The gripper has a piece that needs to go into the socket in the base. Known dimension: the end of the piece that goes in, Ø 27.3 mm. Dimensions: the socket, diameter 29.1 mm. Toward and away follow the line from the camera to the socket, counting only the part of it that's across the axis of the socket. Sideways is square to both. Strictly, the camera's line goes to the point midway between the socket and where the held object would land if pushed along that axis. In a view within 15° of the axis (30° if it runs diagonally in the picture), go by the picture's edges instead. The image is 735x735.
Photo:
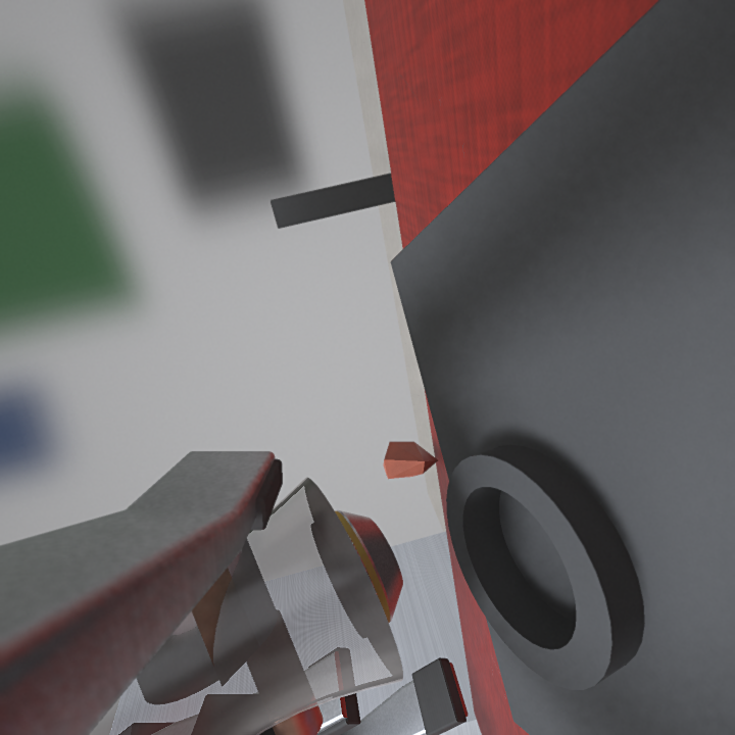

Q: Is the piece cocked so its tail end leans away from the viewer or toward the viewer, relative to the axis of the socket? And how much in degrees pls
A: 6° away
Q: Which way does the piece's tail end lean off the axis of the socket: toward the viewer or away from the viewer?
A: Away
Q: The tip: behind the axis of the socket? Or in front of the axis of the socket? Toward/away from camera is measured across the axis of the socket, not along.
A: Behind
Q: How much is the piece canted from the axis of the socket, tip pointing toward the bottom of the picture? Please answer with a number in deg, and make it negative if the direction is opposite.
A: -7
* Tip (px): (383, 551)
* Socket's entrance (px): (510, 563)
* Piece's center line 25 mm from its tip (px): (287, 607)
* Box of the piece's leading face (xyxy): [365, 517, 403, 587]
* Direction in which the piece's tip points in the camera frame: [0.87, -0.35, 0.35]
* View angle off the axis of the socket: 59°
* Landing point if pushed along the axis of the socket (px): (426, 533)
